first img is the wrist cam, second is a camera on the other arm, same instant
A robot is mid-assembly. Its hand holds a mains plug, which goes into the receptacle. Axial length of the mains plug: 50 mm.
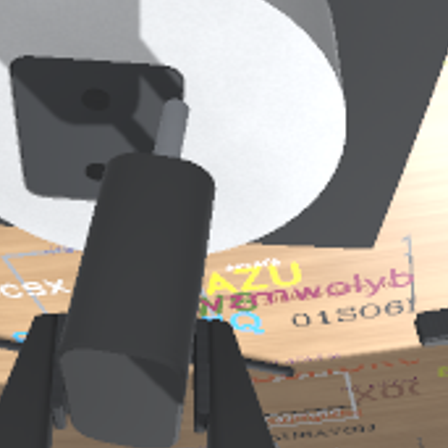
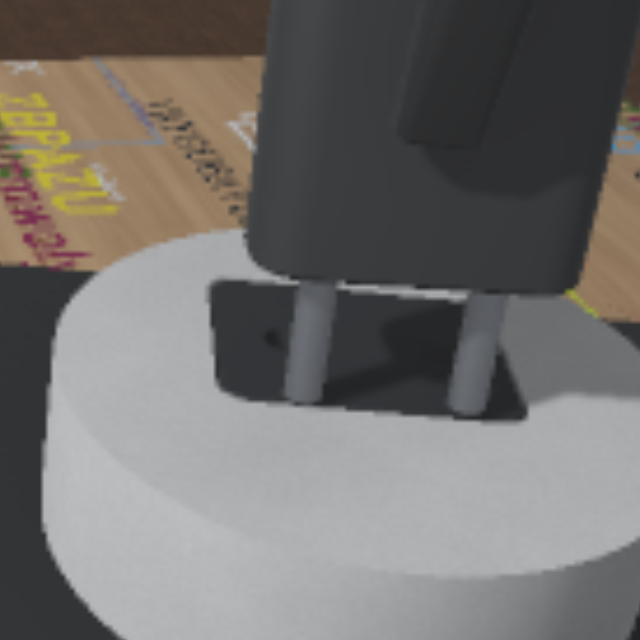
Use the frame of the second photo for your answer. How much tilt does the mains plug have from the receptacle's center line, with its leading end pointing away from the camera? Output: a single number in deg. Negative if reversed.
-6
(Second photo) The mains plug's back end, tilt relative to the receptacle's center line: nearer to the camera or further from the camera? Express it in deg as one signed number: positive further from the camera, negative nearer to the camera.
6
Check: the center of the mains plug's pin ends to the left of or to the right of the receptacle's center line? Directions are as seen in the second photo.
right
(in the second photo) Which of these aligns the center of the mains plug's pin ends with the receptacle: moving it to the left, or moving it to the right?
left
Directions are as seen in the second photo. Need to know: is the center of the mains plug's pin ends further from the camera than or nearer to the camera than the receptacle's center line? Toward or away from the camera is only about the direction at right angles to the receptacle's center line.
nearer
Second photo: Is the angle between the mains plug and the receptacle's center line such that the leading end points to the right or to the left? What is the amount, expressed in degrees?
3° right
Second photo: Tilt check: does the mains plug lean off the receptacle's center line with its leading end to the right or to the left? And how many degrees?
3° right
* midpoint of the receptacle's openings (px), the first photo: (97, 137)
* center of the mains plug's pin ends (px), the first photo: (174, 143)
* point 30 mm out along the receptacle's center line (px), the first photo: (76, 280)
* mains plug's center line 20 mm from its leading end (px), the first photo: (155, 235)
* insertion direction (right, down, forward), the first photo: [0.01, -0.71, 0.70]
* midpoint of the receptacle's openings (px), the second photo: (361, 346)
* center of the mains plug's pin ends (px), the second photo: (383, 403)
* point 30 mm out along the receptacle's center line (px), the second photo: (412, 114)
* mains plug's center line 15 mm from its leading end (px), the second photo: (405, 282)
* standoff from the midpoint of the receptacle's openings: 0.6 mm
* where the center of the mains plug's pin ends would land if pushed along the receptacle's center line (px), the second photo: (382, 408)
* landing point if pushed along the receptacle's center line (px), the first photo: (174, 140)
